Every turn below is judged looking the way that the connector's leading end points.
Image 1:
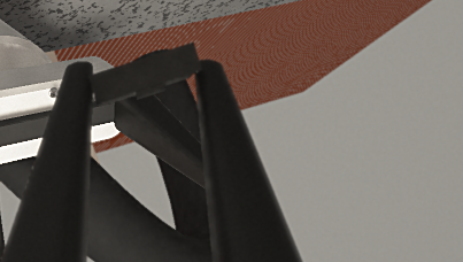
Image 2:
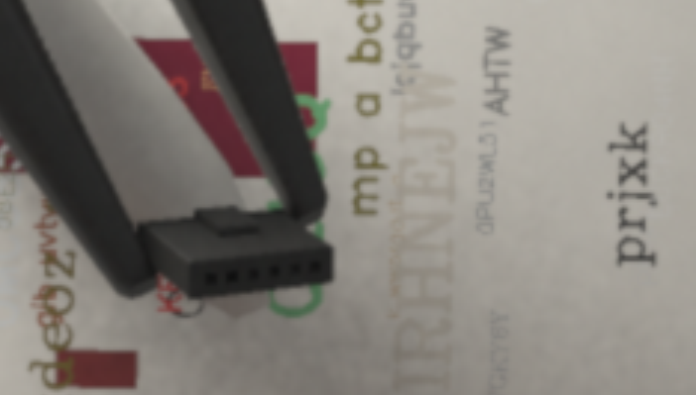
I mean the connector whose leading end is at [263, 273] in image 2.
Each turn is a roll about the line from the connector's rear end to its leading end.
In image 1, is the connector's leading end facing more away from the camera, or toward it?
away
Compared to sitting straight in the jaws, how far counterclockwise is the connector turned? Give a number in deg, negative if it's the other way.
+16.9
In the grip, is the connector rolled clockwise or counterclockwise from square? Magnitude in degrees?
16.9 deg counterclockwise
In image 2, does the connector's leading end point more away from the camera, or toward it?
toward
